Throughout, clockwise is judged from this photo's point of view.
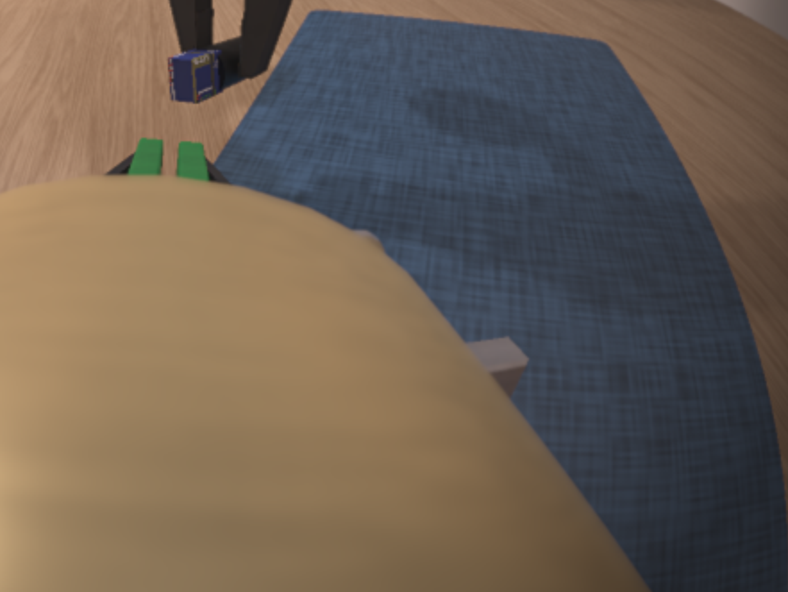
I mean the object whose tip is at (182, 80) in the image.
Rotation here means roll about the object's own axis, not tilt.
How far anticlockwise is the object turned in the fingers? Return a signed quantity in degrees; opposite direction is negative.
7
